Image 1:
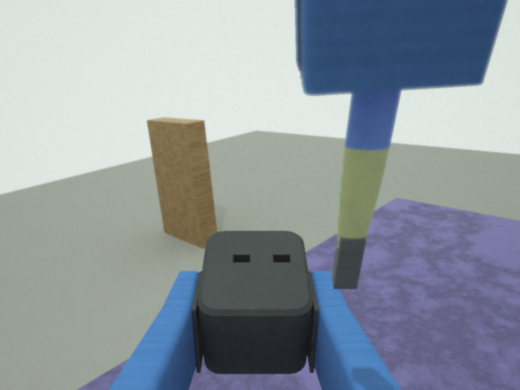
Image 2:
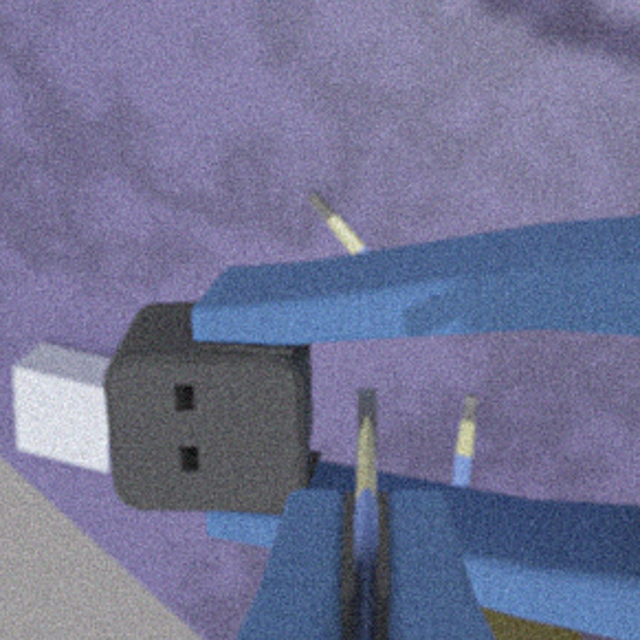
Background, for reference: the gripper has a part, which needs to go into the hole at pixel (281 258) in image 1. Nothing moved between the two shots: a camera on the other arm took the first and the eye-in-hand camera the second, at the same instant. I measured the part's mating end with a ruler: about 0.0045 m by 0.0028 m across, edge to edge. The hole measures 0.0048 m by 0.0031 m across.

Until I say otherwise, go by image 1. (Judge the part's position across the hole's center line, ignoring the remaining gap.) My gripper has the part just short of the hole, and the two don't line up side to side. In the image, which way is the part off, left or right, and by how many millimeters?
Right, 14.8 mm
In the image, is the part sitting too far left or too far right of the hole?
Right
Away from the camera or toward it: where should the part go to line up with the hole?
Away from it
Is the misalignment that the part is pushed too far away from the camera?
No
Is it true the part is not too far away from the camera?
Yes
